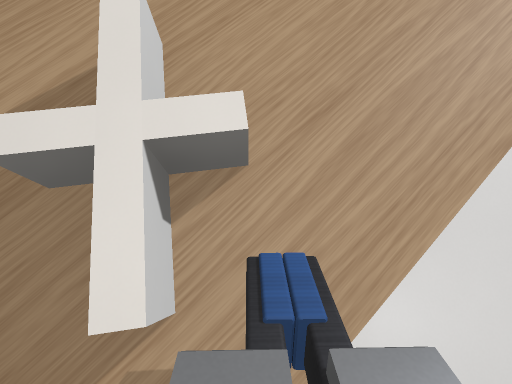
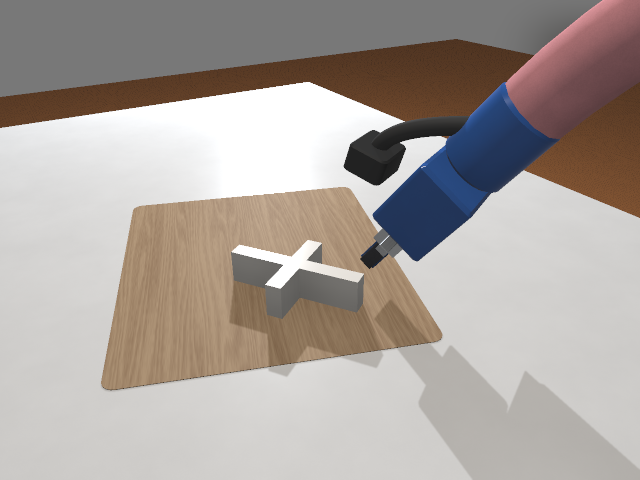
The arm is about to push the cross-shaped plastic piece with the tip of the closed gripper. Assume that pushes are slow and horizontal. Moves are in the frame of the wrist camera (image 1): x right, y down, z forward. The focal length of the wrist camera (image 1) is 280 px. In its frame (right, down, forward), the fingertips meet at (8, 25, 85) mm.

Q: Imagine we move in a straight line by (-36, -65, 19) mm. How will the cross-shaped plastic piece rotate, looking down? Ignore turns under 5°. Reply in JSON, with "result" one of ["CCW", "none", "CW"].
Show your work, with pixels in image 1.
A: The push goes from (280, 274) to (179, 84).
In image 1, it goes mostly up.
The center of mass is at (136, 144). Projected to the push's height, it's at (129, 134).
The push's line passes right of the center of mass.
Pushing up, right of the center of mass, turns it counterclockwise.
Answer: {"result": "CCW"}
